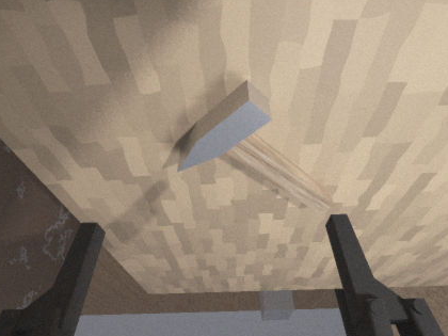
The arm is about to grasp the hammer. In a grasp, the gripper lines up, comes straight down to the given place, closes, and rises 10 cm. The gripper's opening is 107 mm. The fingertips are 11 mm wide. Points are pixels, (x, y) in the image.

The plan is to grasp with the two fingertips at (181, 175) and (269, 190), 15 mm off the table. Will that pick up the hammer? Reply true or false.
false
